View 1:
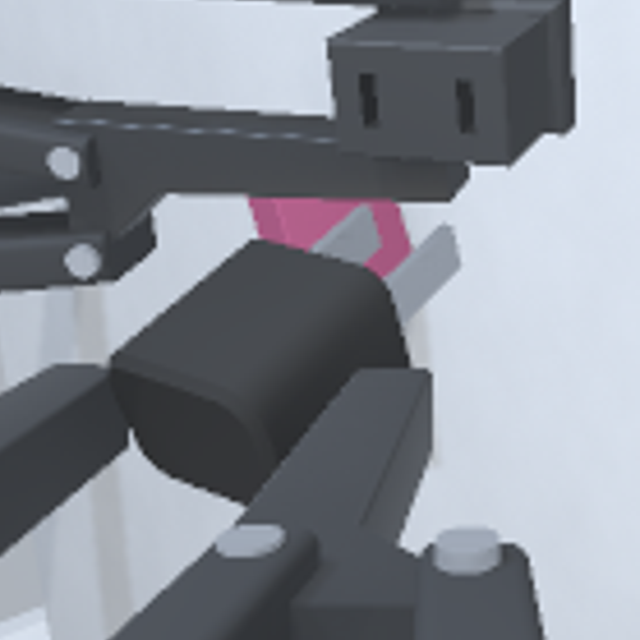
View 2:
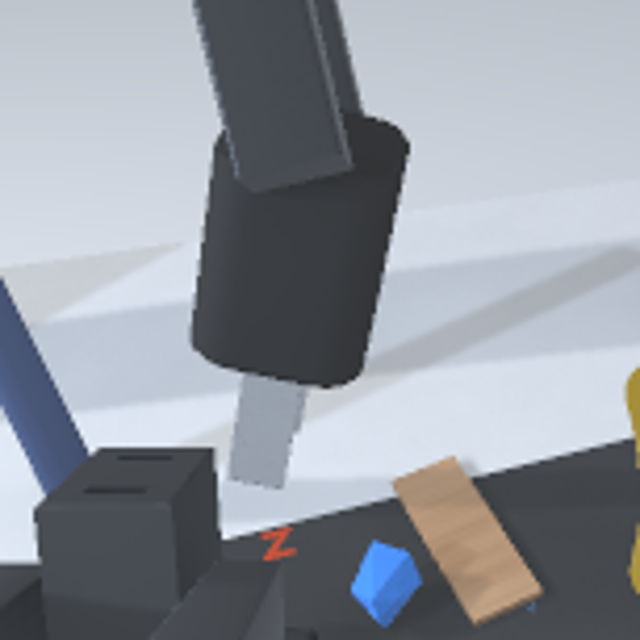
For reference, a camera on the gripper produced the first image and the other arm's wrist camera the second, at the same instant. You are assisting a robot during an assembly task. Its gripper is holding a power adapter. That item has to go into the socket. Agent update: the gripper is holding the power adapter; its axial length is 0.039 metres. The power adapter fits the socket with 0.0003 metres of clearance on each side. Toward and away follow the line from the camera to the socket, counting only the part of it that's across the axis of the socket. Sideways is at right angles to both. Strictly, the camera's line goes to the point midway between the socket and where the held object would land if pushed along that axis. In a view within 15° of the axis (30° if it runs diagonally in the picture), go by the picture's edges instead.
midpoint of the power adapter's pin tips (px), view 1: [412, 233]
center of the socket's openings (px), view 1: [417, 104]
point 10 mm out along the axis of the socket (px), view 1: [382, 129]
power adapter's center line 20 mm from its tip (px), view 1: [309, 330]
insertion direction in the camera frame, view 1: [0.23, -0.38, 0.89]
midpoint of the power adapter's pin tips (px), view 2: [265, 453]
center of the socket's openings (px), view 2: [130, 473]
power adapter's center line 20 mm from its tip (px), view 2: [291, 301]
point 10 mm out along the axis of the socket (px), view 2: [123, 391]
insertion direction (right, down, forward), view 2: [0.01, 0.97, 0.25]
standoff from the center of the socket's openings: 3 mm
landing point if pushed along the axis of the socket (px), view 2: [266, 473]
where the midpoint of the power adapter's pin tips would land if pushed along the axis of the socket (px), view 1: [420, 225]
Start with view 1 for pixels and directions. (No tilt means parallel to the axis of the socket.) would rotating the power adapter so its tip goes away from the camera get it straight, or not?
yes
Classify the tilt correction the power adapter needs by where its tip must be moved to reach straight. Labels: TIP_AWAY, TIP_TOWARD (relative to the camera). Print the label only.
TIP_AWAY
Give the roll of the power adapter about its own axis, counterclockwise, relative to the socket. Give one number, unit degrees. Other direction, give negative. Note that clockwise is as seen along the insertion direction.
0
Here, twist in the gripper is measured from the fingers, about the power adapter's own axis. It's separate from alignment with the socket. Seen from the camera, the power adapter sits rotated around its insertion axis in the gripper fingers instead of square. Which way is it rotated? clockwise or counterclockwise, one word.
counterclockwise
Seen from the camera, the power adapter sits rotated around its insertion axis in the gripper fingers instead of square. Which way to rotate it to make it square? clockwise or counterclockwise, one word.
clockwise
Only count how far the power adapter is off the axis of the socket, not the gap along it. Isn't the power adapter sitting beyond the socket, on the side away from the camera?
Yes
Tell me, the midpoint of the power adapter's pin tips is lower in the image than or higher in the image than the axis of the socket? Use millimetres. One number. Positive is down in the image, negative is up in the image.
+12
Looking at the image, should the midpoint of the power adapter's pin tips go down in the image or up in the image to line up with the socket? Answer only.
up
